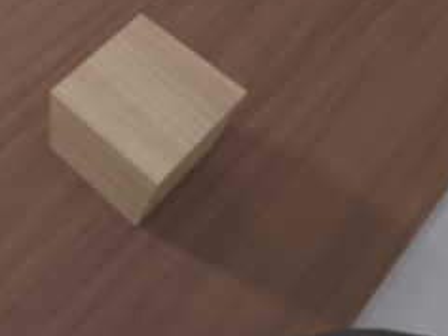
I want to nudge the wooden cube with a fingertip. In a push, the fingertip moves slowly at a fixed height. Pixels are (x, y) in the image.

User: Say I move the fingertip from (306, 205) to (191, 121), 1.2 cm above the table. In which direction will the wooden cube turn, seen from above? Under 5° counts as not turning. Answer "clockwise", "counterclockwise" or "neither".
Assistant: counterclockwise
